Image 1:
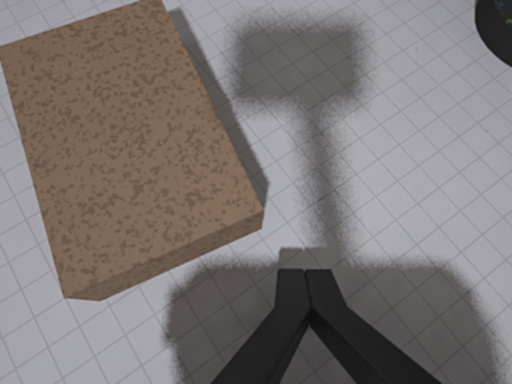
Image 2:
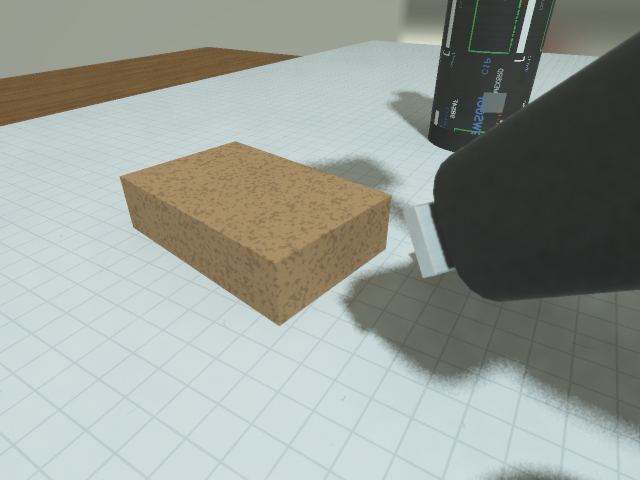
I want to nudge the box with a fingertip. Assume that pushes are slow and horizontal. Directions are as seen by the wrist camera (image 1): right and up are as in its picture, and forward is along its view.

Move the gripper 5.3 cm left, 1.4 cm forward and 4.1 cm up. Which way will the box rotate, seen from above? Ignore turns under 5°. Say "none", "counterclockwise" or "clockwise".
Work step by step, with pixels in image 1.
The push goes from (303, 279) to (167, 167).
In image 1, it goes mostly left.
The center of mass is at (131, 139). Projected to the push's height, it's at (133, 143).
The push's line passes through the center of mass.
Pushing left, through the center of mass, slides it with almost no turn.
Answer: none

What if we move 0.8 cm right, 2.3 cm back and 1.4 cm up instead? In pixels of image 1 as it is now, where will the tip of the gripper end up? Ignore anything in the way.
(342, 251)
